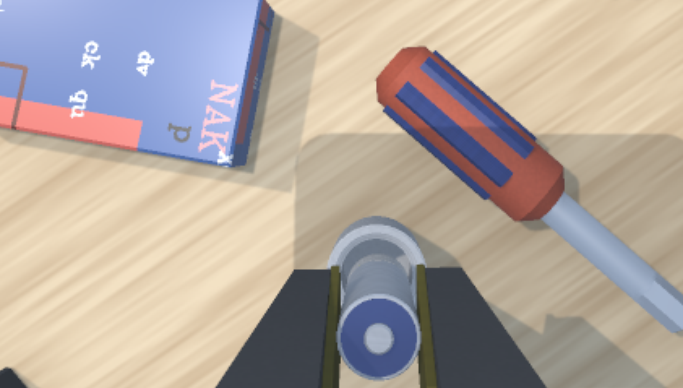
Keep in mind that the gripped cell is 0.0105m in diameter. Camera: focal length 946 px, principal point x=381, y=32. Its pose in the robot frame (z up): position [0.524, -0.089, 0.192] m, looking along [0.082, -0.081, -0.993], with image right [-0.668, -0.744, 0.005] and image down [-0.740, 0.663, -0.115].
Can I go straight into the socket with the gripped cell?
Yes. It's lined up and straight, so slide it straight in.

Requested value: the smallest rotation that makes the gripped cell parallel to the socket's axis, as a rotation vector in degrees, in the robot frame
[0, 0, 0]

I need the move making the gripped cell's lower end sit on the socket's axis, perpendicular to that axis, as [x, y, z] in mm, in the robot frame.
[0.5, -0.1, 0.0]
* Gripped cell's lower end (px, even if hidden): x=378, y=284
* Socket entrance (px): x=376, y=276
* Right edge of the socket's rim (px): x=412, y=276
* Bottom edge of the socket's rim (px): x=376, y=313
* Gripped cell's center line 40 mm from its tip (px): x=378, y=331
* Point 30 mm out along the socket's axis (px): x=376, y=305
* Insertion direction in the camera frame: [-0.01, 0.11, 0.99]
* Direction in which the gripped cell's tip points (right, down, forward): [-0.01, 0.12, 0.99]

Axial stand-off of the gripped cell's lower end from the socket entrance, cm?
Can't tell exactly from nearly end-on: probably 0.00 to 1.80 cm. A side view would help.
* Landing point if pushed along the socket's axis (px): x=377, y=279
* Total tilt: 0 degrees
